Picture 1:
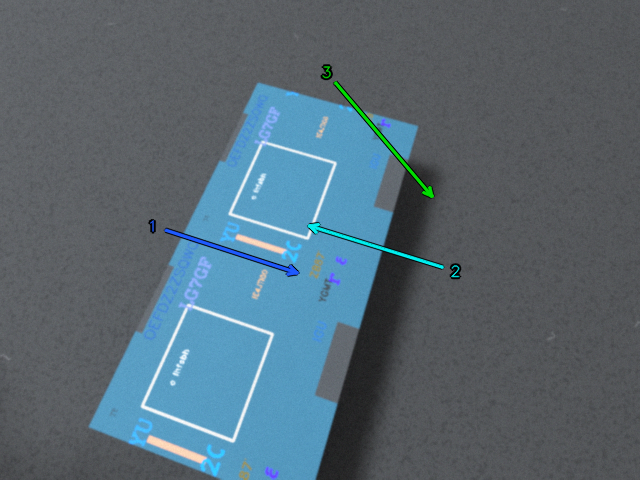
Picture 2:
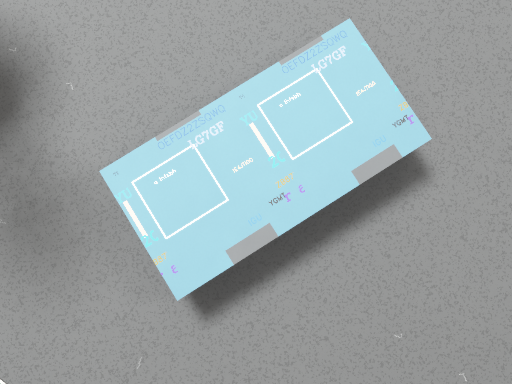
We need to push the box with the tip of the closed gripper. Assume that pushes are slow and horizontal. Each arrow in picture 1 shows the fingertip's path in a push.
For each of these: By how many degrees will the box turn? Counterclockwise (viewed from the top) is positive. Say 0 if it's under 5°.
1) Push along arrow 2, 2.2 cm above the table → 24
